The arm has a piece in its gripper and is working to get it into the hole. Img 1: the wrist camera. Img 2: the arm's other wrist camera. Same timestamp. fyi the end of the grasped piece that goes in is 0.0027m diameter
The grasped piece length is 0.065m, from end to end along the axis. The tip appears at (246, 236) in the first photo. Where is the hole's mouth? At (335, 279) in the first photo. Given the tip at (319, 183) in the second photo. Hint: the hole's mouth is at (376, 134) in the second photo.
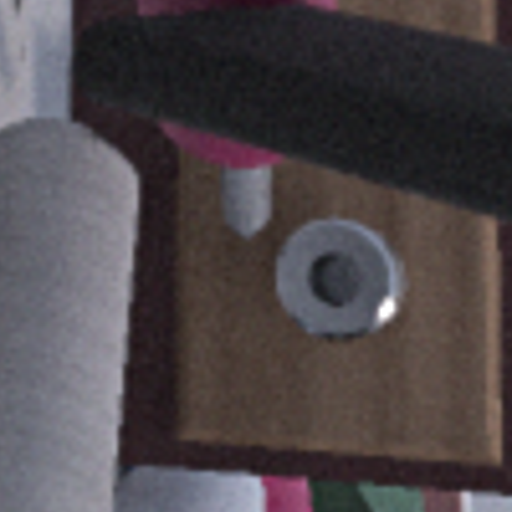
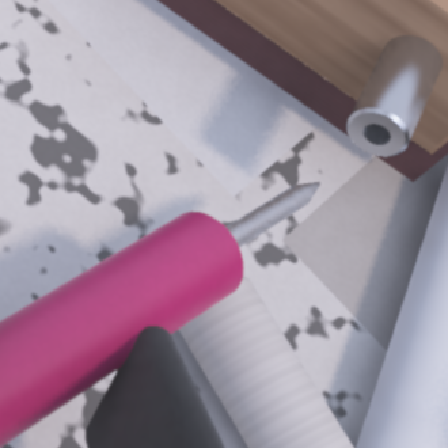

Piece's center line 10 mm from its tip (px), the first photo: (243, 170)
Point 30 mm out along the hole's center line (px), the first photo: (300, 280)
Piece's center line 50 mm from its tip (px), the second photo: (27, 365)
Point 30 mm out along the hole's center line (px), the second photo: (292, 312)
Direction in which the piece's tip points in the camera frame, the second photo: [0.73, -0.34, 0.60]
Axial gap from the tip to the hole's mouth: 7.3 mm
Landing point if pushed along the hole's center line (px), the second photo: (338, 144)
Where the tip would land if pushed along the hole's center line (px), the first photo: (257, 238)

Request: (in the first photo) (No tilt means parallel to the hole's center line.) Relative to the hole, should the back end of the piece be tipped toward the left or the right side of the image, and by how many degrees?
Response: Toward the left side, 5 degrees

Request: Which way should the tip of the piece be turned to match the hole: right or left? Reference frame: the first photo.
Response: Right

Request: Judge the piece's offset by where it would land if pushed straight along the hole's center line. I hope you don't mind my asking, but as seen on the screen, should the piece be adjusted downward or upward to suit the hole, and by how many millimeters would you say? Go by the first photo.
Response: Downward, 2.5 mm

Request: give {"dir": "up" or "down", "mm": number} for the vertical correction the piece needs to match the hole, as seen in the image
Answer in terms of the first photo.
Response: {"dir": "down", "mm": 2.5}

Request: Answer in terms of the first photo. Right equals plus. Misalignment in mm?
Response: -4.6 mm

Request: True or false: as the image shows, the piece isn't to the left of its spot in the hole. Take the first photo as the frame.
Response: False

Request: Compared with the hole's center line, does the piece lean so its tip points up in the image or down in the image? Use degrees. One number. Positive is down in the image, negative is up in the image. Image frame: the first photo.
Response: +21

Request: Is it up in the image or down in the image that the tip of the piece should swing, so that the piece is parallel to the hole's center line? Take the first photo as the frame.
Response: Up
